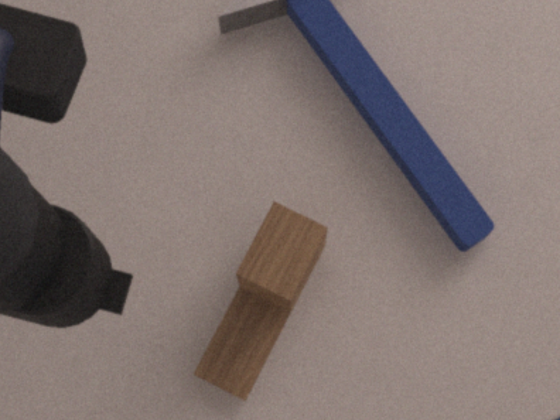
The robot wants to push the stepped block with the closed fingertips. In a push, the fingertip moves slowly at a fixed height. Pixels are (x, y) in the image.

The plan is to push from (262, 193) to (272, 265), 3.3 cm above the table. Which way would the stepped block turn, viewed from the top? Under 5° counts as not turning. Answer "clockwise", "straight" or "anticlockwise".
clockwise
